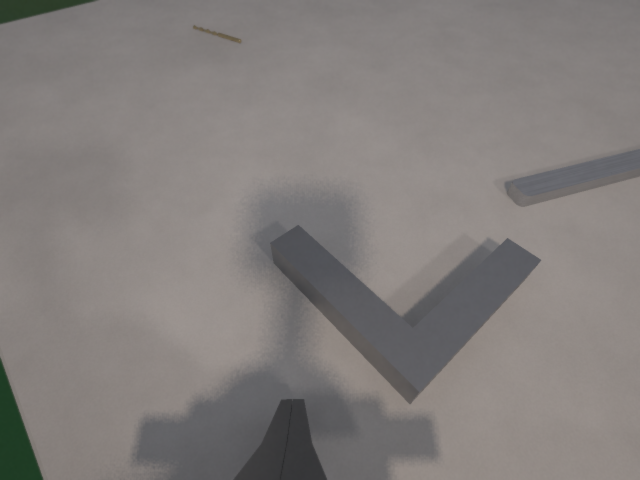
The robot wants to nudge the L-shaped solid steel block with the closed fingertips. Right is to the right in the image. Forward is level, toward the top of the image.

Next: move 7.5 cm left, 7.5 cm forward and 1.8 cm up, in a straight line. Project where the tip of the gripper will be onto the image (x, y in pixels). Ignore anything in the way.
[139, 224]

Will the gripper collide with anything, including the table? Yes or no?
No

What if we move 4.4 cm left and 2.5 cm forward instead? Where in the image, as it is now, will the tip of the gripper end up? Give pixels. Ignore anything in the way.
[192, 342]

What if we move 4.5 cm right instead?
[411, 405]

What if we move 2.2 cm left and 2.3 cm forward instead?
[244, 347]
